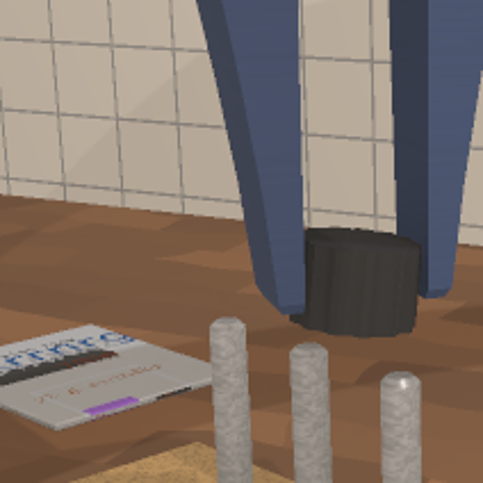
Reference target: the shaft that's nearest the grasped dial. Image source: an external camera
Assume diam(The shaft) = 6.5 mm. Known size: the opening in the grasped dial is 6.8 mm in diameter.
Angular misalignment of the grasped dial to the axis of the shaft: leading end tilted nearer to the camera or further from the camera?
Nearer
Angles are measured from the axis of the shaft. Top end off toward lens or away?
away
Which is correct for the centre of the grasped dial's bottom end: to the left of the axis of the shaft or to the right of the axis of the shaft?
Left
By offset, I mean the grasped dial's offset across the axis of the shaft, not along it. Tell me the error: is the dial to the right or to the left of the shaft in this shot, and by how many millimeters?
To the left, 7.5 millimeters
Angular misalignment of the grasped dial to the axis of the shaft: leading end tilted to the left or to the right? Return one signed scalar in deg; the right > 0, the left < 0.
-6
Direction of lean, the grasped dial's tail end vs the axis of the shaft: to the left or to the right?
Right
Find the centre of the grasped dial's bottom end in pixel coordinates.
(352, 321)
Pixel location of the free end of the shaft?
(399, 375)
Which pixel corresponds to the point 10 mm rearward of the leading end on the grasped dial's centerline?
(357, 260)
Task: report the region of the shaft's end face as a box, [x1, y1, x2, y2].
[386, 371, 412, 379]
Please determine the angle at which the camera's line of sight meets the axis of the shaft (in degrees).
71
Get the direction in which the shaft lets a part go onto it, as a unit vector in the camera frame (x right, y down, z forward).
[-0.02, 0.96, 0.28]
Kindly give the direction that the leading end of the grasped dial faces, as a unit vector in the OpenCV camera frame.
[-0.12, 0.97, 0.22]
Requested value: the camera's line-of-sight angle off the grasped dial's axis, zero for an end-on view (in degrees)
76
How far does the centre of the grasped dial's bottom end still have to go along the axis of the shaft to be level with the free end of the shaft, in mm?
10.1 mm
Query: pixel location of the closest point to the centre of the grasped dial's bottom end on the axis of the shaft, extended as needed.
(398, 316)
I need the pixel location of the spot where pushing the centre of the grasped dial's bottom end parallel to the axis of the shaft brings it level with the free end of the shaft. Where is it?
(353, 381)
